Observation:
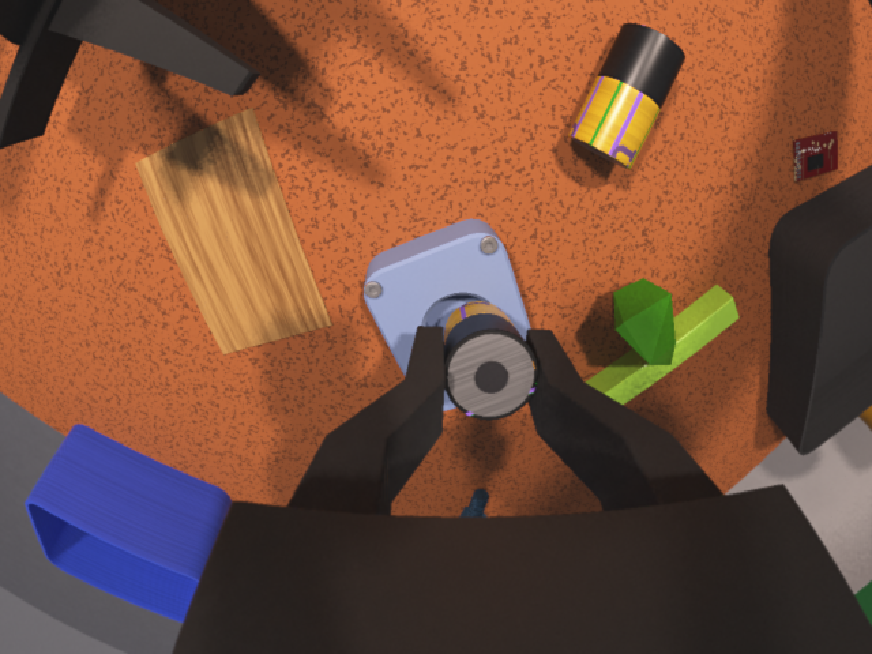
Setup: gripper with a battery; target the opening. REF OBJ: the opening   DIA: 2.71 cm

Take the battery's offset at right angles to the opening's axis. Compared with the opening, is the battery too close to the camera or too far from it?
Too far
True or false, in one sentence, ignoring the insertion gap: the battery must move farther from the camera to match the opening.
False, it must not move farther from the camera.
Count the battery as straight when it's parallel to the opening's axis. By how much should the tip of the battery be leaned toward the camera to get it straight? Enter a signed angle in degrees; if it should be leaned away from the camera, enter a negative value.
19°
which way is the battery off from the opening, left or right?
right
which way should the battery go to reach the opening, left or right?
left
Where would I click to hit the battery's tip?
(478, 334)
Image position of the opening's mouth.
(460, 328)
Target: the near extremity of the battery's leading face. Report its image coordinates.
(469, 302)
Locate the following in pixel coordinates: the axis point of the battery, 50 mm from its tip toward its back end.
(491, 376)
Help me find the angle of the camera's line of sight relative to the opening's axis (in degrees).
32°
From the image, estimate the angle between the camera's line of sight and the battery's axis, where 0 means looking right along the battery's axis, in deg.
14°
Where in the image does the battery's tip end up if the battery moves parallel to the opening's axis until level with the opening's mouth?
(476, 327)
